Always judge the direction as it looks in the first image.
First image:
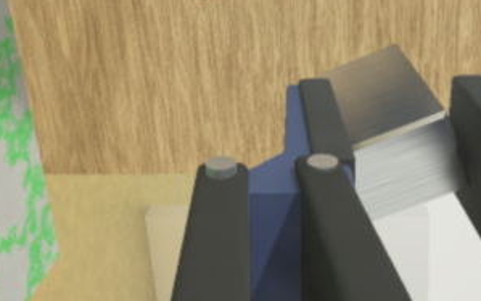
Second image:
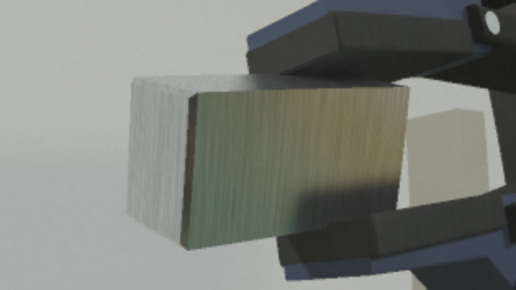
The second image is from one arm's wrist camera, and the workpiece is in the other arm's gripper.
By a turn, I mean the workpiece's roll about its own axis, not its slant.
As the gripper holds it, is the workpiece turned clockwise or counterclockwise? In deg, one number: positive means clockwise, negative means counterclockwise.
-22.1

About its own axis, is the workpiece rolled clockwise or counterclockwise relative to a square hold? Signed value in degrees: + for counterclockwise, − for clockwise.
22.1
